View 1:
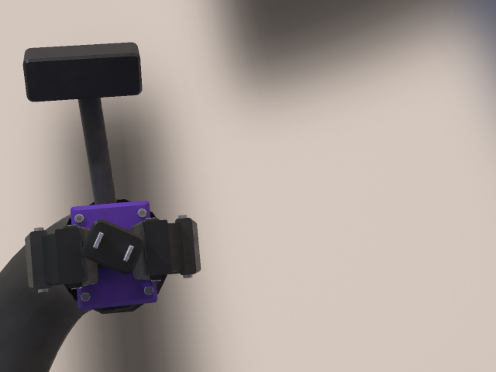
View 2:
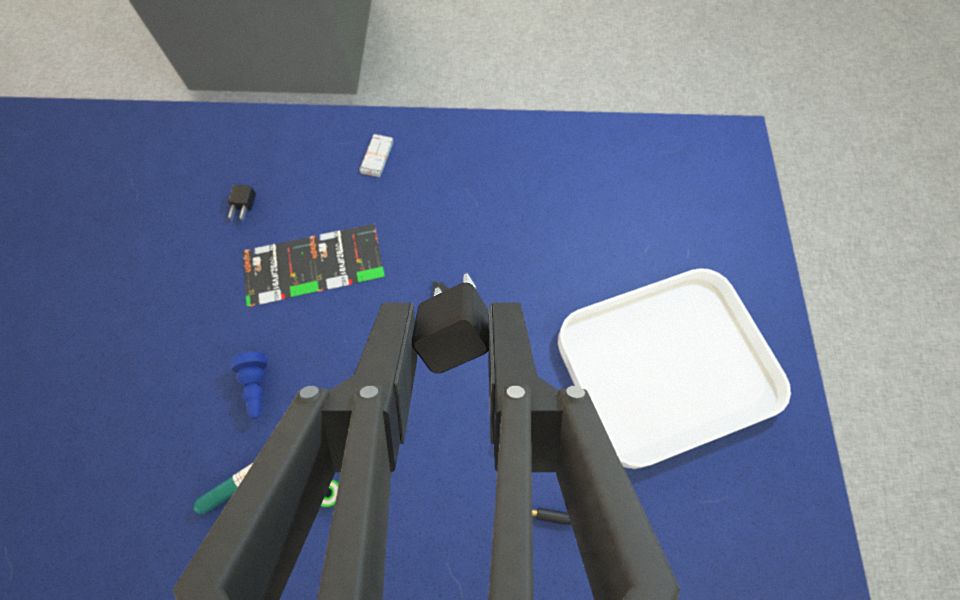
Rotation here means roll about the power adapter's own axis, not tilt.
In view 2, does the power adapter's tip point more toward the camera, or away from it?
Away
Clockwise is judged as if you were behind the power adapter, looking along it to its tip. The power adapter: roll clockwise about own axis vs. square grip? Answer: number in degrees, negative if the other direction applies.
-29
